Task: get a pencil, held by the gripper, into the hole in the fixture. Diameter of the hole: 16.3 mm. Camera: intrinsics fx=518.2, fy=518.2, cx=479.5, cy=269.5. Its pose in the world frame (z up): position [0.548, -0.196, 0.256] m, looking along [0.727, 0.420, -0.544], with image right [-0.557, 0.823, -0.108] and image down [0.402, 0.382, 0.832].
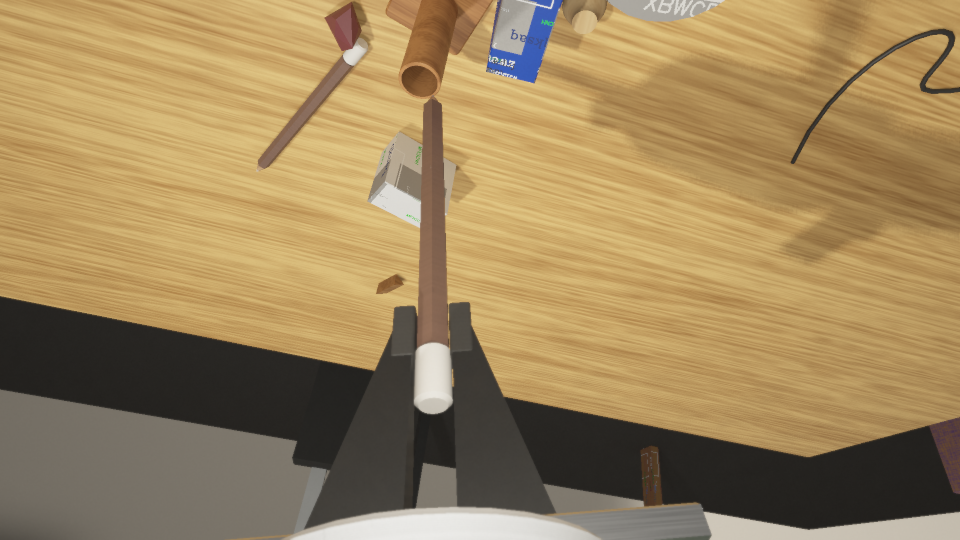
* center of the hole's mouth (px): [419, 81]
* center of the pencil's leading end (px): [432, 96]
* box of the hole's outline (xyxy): [401, 65, 437, 96]
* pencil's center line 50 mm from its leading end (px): [433, 159]
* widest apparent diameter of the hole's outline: 38 px
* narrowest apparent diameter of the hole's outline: 30 px
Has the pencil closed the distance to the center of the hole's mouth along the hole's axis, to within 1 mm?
no
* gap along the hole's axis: 12.0 mm
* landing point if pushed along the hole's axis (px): [437, 78]
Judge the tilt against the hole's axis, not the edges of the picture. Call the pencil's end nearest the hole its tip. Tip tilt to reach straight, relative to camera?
15° toward the camera.
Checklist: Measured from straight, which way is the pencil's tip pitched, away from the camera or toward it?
The tip is pitched 15° away from the camera.
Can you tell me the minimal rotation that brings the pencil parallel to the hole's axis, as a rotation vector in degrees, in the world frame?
[1, 16, 0]
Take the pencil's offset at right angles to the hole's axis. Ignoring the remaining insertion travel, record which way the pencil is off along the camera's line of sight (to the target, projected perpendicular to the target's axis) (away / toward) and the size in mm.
Toward, 4.7 mm
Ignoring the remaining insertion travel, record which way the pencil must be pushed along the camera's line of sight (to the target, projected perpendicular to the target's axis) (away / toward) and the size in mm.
Away, 4.7 mm
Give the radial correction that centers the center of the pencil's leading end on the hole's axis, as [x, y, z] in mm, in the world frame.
[6.6, -5.4, 0.0]
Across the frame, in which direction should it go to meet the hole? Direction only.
left
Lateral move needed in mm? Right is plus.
-7.1 mm
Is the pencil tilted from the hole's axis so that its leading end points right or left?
left
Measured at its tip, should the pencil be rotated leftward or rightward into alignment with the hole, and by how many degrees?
Rightward, 6°
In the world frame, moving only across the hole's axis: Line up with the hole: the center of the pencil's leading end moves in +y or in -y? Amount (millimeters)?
-y, 5.4 mm
